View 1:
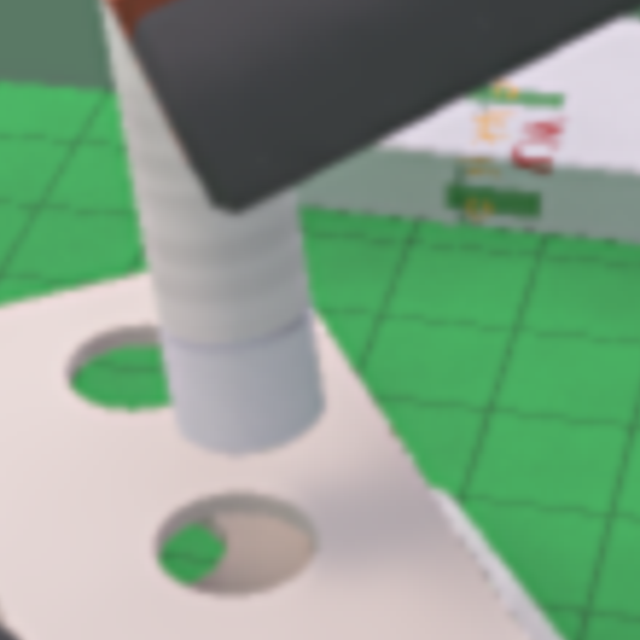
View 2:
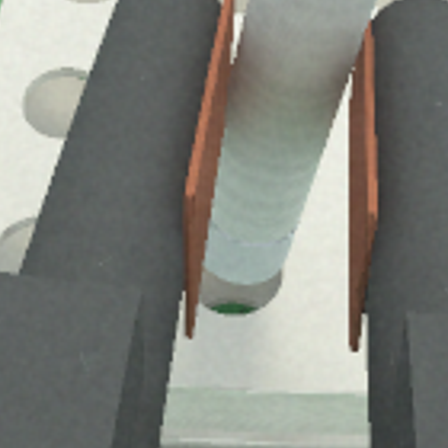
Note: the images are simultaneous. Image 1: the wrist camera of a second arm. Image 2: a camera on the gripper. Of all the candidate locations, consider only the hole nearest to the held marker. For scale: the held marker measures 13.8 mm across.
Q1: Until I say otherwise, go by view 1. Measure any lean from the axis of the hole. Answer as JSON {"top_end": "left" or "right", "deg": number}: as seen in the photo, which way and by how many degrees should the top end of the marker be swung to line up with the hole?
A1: {"top_end": "right", "deg": 4.8}

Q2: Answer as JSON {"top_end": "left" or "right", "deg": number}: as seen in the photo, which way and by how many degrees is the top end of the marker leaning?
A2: {"top_end": "left", "deg": 4.8}

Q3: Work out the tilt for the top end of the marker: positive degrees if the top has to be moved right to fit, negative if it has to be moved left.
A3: +4.8°

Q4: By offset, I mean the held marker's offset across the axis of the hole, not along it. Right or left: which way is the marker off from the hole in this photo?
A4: It's off to the right.

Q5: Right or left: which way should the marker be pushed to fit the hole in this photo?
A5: It should be pushed to the left.

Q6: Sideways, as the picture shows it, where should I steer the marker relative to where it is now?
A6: Further left

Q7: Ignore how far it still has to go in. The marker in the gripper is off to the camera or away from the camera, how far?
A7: Away from the camera, 1.7 mm.

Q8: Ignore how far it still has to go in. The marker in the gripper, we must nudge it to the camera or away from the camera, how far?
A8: To the camera, 1.7 mm.

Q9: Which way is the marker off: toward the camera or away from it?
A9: Away from the camera, 1.7 mm.

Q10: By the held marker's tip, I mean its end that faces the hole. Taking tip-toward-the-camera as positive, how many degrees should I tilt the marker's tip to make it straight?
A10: -6.7 degrees

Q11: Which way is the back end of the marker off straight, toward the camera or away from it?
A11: Away from the camera, by 6.7°.

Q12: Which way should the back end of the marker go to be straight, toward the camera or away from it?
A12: Toward the camera, by 6.7°.
